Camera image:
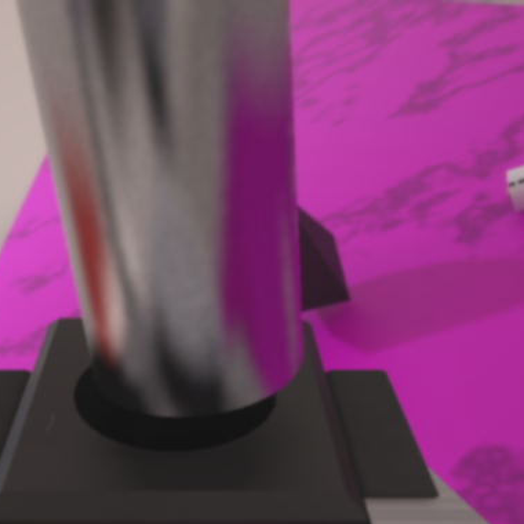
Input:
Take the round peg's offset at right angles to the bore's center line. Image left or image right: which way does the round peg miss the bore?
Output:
Image right
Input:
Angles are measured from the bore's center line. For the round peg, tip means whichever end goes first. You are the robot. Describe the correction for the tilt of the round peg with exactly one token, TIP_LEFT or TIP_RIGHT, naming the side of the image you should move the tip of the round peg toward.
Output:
TIP_LEFT
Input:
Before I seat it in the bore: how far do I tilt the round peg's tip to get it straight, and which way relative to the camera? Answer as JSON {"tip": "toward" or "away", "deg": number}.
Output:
{"tip": "away", "deg": 2}
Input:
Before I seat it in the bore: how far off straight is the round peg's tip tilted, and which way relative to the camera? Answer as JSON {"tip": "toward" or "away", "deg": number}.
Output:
{"tip": "toward", "deg": 2}
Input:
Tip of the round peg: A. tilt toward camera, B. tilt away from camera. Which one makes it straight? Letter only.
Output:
B
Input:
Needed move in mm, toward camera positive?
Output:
-3 mm
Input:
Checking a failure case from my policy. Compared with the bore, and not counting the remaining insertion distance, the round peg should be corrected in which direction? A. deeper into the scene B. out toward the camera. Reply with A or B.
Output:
A
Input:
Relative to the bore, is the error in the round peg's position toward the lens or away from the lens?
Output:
Toward the lens
